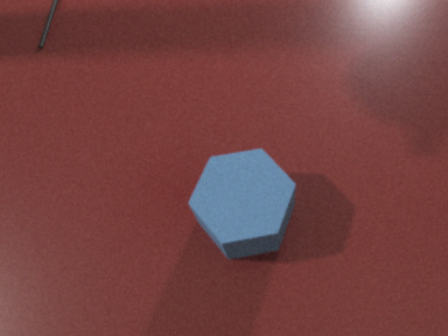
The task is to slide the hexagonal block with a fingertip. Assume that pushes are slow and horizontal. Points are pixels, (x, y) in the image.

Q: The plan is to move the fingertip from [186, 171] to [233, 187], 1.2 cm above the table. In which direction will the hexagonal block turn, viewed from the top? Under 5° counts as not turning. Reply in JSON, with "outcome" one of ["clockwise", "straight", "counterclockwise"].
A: {"outcome": "clockwise"}
